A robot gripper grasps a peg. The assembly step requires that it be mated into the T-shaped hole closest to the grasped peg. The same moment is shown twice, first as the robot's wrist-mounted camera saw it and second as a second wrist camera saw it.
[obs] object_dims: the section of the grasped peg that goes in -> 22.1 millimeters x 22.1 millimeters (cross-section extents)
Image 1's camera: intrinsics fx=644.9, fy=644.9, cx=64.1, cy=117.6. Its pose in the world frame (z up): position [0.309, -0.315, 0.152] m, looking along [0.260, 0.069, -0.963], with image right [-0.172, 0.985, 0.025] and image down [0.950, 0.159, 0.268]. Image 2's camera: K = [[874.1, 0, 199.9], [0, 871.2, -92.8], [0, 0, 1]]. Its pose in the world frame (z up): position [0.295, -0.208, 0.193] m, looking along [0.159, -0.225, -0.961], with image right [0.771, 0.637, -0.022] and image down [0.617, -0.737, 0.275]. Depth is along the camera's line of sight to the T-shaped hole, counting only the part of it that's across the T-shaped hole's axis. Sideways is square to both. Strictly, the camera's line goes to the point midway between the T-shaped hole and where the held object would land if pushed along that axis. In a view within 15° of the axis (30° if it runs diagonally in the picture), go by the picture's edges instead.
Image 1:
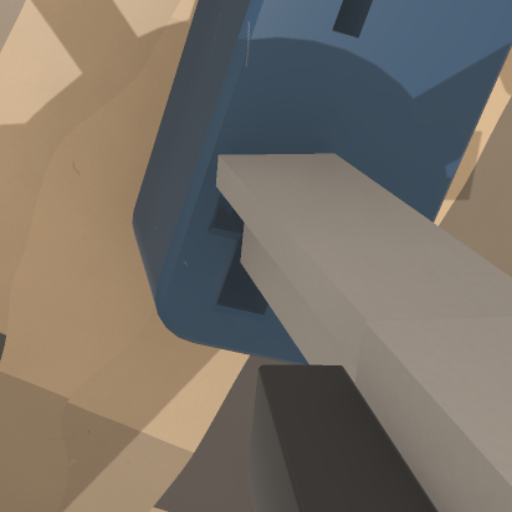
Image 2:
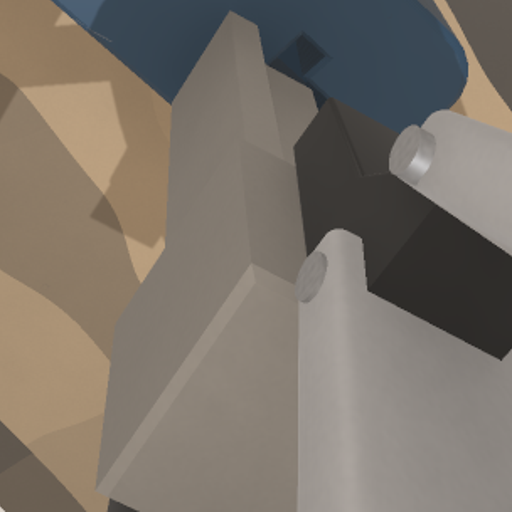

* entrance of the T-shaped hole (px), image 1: [260, 263]
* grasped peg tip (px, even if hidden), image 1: [269, 207]
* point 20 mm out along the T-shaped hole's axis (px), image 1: [297, 321]
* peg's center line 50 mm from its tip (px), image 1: [429, 383]
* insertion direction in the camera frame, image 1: [-0.02, -0.27, 0.96]
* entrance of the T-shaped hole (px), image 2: [301, 110]
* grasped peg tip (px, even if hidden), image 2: [249, 81]
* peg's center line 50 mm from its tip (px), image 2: [272, 237]
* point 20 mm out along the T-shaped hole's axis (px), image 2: [311, 167]
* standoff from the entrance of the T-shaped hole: 0.06 cm
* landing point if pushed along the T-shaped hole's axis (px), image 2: [249, 80]
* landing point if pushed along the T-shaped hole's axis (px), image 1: [268, 206]
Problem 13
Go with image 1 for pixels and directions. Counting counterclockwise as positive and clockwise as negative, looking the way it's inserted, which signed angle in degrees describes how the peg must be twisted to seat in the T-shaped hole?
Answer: -14°
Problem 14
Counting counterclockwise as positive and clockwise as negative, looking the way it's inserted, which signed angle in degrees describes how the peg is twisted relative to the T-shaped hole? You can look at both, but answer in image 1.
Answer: 14°
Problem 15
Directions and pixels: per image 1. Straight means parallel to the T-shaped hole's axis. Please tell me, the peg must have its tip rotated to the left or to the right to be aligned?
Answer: To the right.
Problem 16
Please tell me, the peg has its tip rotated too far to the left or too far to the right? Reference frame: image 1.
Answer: Too far to the left.
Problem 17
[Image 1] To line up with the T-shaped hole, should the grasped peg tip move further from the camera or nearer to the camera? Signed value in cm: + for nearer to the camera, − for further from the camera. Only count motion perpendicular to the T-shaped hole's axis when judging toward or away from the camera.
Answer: -0.94
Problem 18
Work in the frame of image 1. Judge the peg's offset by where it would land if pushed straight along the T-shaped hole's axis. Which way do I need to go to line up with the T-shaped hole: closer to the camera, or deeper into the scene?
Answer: Deeper into the scene.
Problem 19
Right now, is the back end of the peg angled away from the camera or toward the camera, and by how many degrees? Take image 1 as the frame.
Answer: Away from the camera, 2 degrees
